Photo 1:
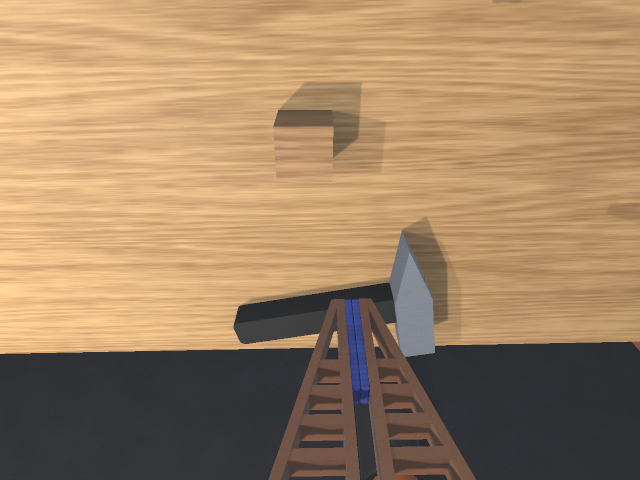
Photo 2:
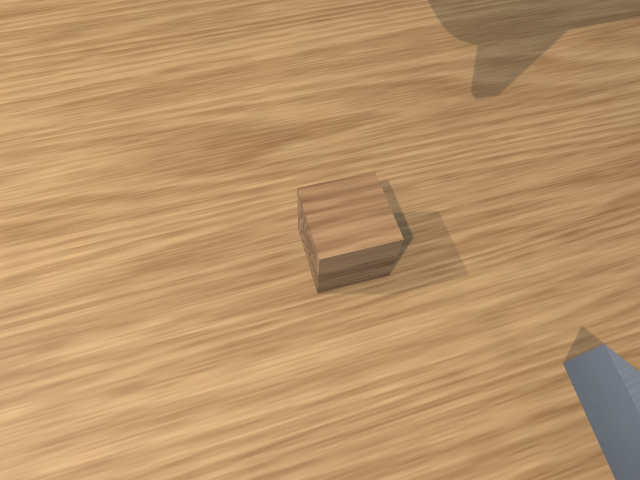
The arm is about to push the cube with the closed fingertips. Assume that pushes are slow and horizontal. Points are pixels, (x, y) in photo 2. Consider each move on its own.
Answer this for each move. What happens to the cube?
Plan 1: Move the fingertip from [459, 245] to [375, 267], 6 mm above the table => It slides, and turns clockwise by about 35° (seen from above).
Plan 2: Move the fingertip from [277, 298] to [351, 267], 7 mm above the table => It slides, and turns counterclockwise by about 50° (seen from above).
